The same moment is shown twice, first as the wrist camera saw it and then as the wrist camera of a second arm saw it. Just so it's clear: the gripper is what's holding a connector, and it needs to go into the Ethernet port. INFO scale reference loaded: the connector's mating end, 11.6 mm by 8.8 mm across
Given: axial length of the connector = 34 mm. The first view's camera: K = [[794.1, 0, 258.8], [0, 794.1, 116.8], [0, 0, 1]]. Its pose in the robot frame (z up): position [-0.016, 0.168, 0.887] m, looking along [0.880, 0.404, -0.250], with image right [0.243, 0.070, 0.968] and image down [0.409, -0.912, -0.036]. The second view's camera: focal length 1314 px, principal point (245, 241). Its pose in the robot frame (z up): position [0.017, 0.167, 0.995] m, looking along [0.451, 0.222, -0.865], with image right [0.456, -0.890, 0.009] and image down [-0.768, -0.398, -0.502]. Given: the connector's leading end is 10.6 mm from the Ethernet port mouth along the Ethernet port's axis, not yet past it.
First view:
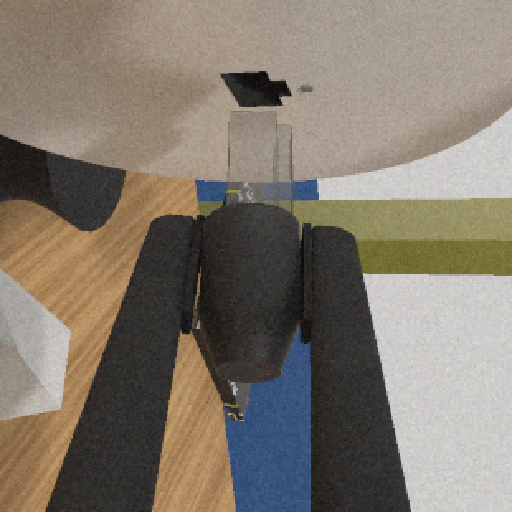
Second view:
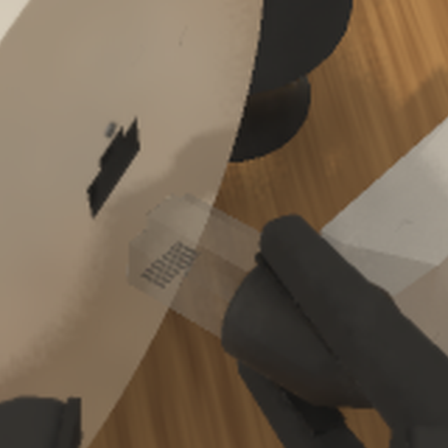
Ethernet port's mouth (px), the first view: (252, 90)
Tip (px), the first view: (252, 132)
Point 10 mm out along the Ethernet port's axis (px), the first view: (247, 148)
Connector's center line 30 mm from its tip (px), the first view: (249, 339)
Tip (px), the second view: (157, 236)
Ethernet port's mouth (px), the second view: (114, 168)
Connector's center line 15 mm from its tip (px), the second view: (258, 294)
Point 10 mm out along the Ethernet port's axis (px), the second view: (183, 199)
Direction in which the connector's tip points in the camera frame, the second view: [-0.81, -0.45, 0.37]
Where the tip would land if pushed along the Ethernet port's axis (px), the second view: (81, 202)
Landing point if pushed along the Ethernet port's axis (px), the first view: (257, 66)
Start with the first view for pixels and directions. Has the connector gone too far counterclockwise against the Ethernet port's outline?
No
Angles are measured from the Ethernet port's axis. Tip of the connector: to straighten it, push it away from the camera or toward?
Toward
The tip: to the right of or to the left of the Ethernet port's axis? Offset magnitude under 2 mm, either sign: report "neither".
neither
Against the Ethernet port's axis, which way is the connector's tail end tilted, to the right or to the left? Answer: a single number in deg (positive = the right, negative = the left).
3
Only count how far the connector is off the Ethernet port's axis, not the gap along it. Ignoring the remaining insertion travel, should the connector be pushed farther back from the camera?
Yes.
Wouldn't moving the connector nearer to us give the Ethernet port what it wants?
No
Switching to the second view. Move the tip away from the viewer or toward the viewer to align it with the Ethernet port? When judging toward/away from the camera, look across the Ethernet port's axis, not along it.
Away
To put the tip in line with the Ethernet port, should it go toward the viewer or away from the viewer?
Away
